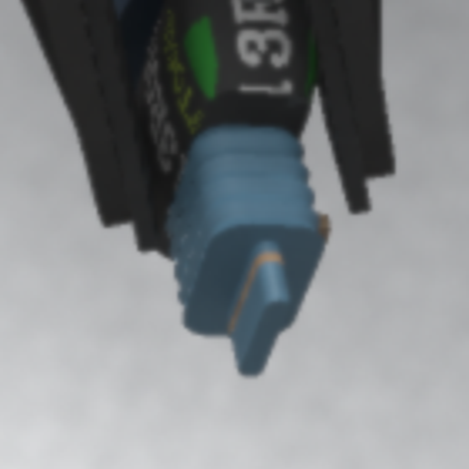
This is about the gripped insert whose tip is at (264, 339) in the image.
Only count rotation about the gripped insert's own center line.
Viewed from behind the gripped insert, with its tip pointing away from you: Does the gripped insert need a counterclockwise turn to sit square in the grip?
no
